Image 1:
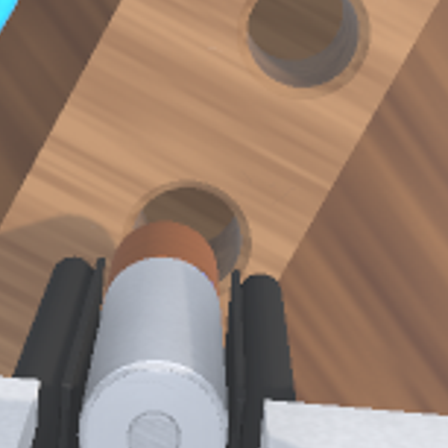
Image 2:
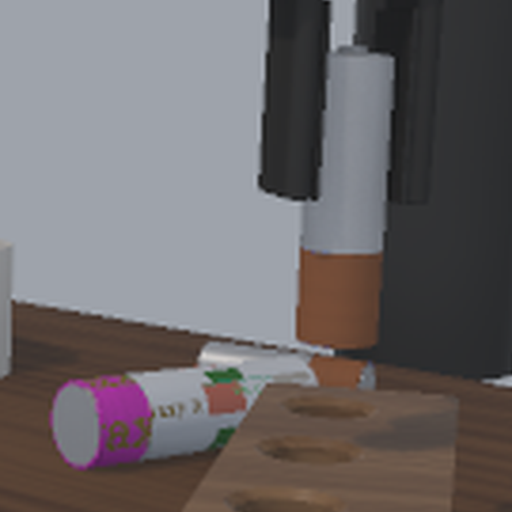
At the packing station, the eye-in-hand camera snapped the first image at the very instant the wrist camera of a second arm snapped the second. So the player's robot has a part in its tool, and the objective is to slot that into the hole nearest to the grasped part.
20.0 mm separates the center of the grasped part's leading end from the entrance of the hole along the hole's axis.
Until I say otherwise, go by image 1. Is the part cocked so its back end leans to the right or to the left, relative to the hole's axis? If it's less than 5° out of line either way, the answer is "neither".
neither
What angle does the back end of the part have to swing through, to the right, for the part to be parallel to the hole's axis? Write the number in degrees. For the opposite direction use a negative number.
-1
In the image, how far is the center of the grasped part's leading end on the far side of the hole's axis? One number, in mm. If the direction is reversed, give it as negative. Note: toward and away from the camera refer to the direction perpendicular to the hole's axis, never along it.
-2
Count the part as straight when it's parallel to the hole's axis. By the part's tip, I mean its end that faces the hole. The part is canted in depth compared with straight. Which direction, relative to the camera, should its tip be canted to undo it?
Toward the camera
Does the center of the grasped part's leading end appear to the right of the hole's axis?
no
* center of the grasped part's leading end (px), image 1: [164, 272]
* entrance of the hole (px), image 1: [186, 243]
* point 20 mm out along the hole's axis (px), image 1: [183, 290]
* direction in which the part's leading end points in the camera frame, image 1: [-0.02, -0.12, 0.99]
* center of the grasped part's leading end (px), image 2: [335, 341]
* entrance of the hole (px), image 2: [309, 449]
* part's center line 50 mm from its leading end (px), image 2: [352, 53]
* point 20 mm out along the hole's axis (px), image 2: [316, 339]
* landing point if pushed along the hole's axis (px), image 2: [328, 452]
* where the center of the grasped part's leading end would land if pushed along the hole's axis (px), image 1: [169, 227]
